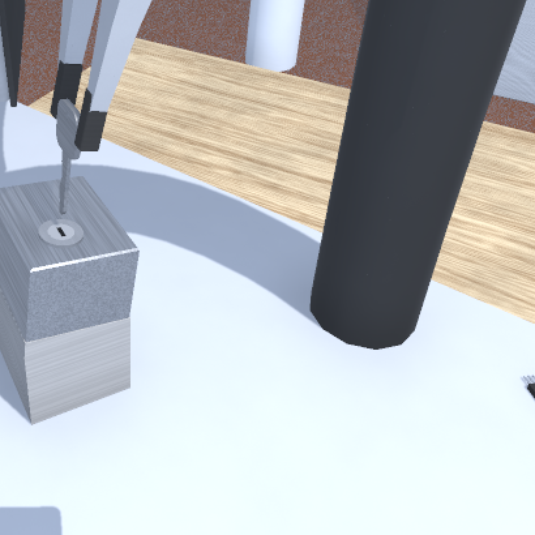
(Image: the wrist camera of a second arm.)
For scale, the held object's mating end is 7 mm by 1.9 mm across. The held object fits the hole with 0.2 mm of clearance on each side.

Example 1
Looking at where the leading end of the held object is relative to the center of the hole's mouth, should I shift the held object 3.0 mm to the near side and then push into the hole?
Yes. It's already straight, so go ahead.
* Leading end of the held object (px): [62, 213]
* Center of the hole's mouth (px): [61, 231]
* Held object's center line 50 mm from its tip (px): [69, 119]
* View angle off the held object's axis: 56°
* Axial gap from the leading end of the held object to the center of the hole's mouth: 8.8 mm
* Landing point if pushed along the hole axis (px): [60, 228]
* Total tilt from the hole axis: 0°
